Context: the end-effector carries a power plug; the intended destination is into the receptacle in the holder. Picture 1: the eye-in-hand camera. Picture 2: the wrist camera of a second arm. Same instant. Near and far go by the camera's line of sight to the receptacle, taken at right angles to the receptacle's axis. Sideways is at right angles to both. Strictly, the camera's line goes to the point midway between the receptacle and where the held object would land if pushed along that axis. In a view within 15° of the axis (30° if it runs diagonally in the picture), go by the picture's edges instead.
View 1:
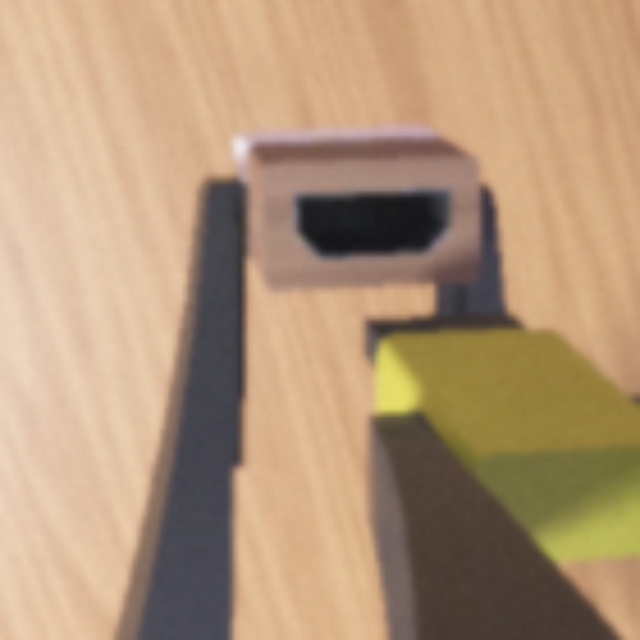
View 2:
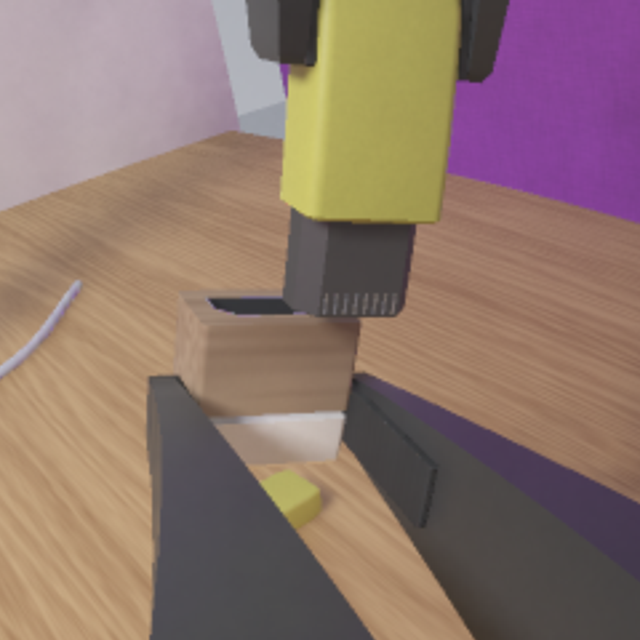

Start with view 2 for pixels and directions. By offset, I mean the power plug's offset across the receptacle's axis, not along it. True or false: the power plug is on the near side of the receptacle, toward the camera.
True
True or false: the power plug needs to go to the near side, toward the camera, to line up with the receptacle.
False
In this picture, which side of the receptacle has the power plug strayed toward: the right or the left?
It has strayed toward the right.
